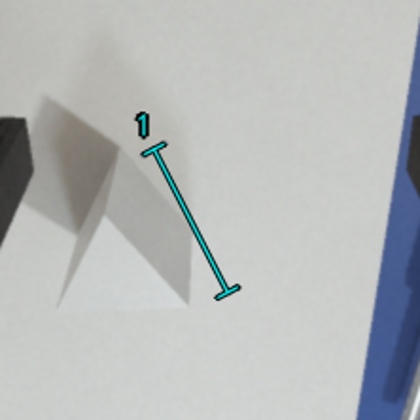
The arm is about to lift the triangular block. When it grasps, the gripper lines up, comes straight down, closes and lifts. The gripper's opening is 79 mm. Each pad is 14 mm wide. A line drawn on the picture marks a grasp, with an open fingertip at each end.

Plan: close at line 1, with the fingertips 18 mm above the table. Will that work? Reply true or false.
false
